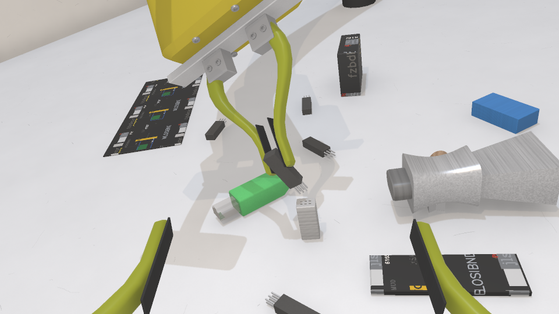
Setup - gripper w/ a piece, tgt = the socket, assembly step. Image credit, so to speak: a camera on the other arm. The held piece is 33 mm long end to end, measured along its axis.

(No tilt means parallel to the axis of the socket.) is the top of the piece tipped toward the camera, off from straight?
no

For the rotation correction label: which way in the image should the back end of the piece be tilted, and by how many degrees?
Right, 29°

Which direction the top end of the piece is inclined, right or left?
It is inclined to the left.

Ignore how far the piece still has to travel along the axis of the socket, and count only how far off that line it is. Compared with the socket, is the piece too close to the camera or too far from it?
Too far

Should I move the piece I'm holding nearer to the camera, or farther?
I should move it nearer.

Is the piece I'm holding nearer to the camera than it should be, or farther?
It's farther than it should be.
